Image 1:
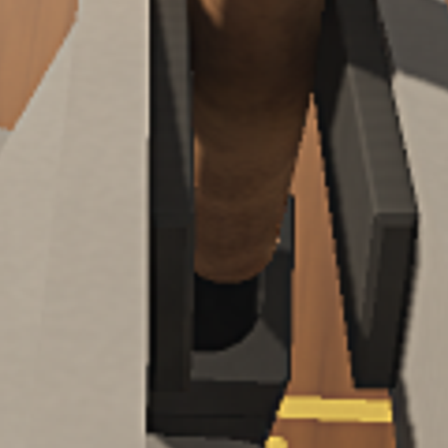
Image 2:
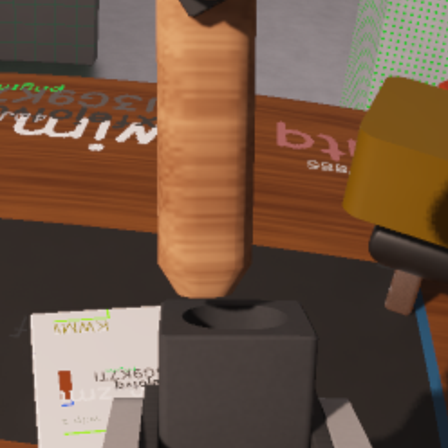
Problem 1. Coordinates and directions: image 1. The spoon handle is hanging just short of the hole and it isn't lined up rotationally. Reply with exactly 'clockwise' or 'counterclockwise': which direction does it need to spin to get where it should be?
clockwise

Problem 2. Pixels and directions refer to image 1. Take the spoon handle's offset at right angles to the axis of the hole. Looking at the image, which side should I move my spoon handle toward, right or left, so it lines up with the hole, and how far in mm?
Left, 1.1 mm

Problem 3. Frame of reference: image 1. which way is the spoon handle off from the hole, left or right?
right

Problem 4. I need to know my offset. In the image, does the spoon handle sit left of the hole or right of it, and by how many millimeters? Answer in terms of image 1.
Right of it, 1.1 mm

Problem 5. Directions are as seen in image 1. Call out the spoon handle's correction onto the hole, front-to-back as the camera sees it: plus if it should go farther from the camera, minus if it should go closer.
-4.0 mm

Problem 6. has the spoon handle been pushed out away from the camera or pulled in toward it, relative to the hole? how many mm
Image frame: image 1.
pushed out away from the camera, 4.0 mm

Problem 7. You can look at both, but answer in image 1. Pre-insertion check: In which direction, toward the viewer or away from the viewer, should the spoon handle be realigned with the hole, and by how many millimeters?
Toward the viewer, 4.0 mm
